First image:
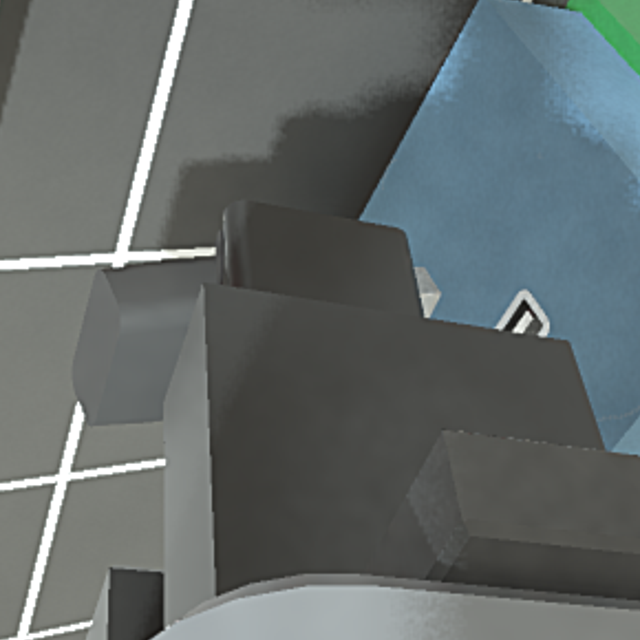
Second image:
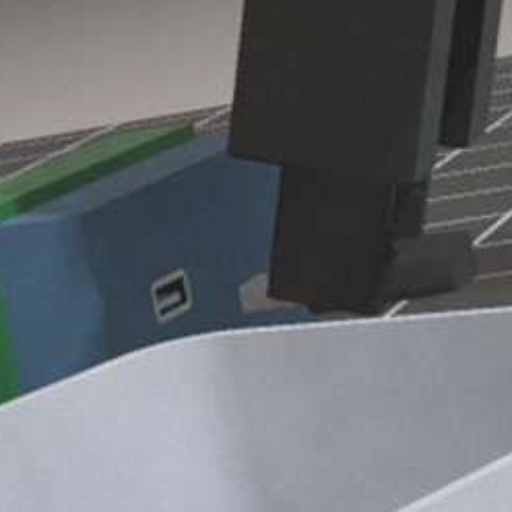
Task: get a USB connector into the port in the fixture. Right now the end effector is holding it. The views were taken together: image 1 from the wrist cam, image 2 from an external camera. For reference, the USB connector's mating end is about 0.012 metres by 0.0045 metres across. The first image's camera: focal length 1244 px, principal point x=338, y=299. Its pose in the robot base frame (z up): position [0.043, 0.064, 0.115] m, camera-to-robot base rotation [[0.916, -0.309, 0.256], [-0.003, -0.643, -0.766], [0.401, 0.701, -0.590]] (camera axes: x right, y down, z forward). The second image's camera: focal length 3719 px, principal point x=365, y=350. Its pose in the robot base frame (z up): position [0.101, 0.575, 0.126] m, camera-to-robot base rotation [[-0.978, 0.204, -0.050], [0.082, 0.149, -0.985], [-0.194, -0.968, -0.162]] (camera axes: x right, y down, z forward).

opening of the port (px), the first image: x=509, y=347
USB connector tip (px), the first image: x=415, y=317
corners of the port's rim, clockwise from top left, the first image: x=524, y=297, x=544, y=325, x=495, y=395, x=477, y=367
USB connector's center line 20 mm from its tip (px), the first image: x=256, y=333
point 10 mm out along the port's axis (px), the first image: x=446, y=348
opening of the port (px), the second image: x=171, y=295
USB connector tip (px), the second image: x=249, y=294
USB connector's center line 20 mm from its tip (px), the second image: x=362, y=276
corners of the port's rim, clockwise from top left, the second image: x=153, y=289, x=182, y=274, x=188, y=301, x=159, y=317
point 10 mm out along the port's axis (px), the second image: x=223, y=288
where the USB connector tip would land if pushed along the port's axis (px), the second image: x=162, y=306
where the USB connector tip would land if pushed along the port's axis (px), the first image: x=523, y=316
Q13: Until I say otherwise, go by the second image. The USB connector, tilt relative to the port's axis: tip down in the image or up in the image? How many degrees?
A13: 1 degree down
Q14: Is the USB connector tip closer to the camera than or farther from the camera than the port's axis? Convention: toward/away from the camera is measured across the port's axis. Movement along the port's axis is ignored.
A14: closer
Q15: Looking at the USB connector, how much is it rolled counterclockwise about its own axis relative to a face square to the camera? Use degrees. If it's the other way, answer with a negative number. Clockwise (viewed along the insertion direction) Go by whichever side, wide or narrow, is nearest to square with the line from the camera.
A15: 9
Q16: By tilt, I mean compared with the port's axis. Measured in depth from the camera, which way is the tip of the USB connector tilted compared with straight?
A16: Toward the camera
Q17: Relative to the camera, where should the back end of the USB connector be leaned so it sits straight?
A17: Toward the camera
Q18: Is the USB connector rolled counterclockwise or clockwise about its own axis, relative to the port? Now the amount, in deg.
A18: 0 degrees
